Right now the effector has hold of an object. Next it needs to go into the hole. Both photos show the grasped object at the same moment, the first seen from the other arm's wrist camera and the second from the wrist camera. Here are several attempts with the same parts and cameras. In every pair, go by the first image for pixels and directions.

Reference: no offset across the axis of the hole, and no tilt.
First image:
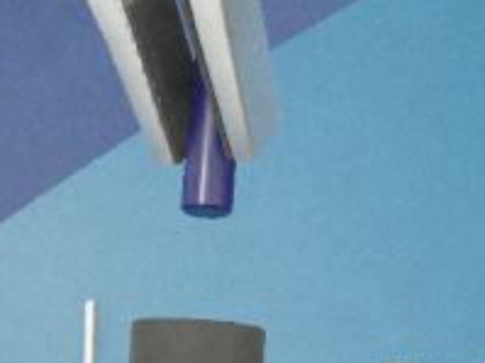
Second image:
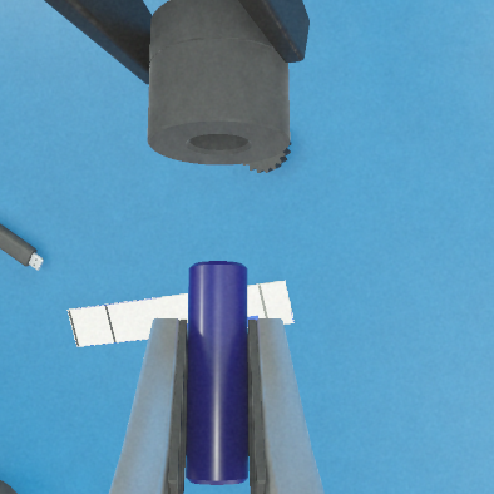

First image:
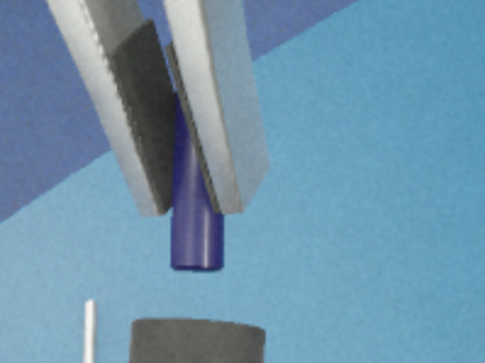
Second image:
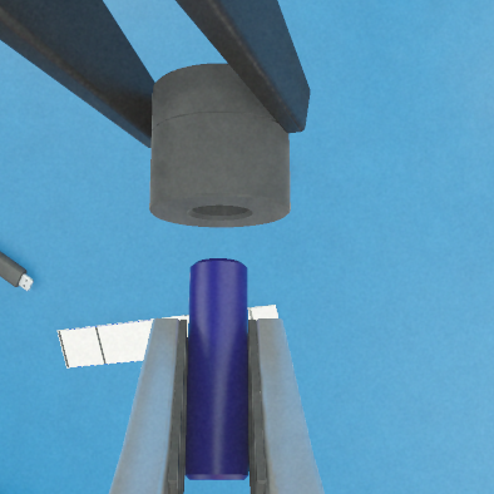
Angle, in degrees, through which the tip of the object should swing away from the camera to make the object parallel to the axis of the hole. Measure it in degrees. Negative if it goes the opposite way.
-6
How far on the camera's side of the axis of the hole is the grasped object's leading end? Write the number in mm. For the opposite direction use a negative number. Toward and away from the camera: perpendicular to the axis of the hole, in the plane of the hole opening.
+2.4
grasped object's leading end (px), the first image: (196, 271)

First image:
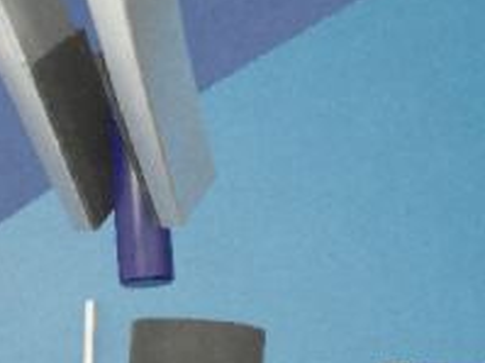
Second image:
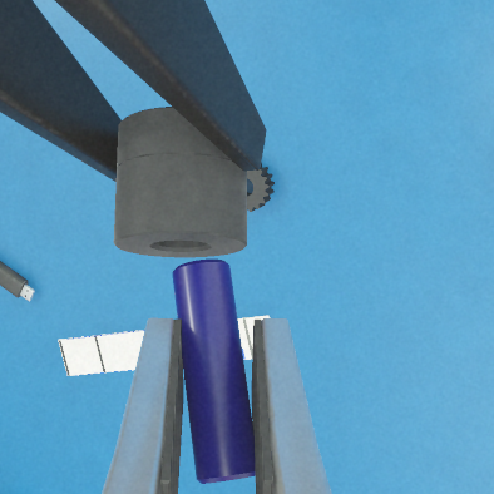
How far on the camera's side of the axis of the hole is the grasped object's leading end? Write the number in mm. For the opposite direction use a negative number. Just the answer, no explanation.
+9.1
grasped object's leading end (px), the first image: (147, 284)
